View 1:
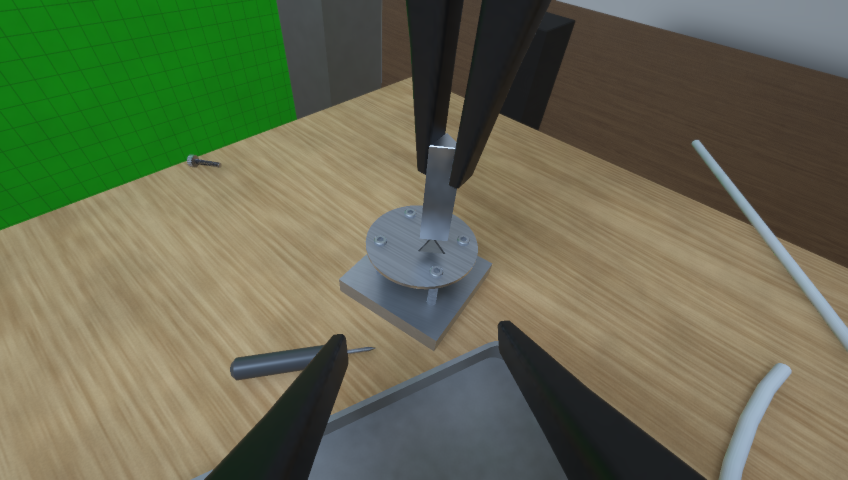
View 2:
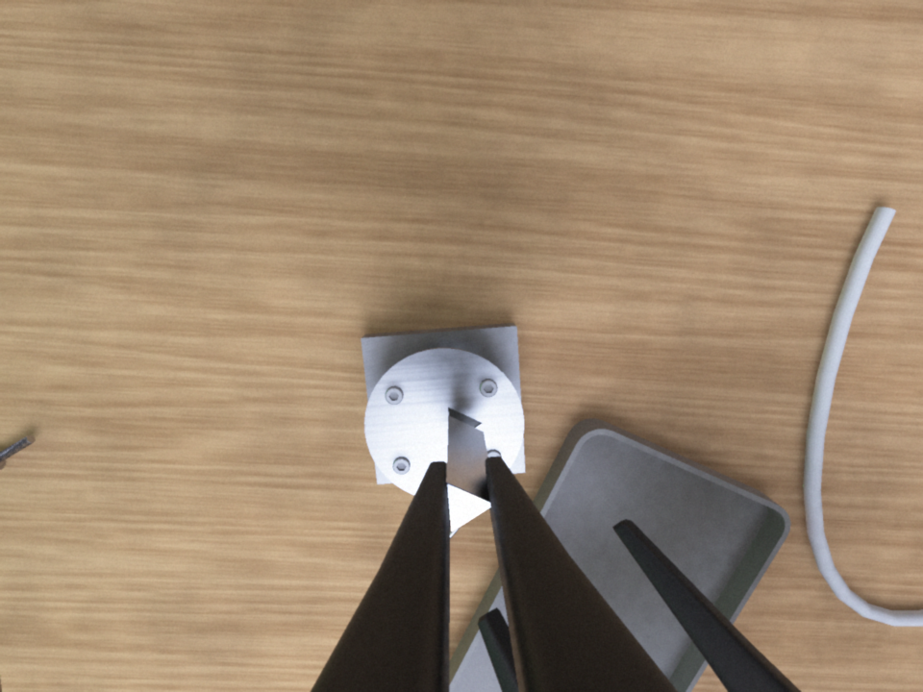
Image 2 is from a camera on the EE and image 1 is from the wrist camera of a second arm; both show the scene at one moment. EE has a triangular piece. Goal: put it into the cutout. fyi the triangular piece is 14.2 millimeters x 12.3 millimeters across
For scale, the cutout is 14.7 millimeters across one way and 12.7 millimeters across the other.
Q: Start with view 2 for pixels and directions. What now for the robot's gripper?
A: It's lined up and straight, so slide it straight in.
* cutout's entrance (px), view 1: (432, 246)
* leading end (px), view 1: (433, 234)
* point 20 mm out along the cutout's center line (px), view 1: (436, 218)
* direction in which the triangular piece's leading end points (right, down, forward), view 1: [-0.07, 0.69, 0.72]
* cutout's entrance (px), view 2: (460, 424)
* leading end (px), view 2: (461, 433)
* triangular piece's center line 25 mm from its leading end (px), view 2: (462, 461)
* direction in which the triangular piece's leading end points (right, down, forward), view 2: [-0.02, -0.18, 0.98]
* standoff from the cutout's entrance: 0.9 cm
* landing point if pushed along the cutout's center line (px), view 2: (460, 424)
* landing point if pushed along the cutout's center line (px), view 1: (432, 246)
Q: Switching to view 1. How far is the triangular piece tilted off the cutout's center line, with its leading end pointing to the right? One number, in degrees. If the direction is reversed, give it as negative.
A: 0
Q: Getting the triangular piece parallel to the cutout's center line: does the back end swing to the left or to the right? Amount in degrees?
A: 0 degrees
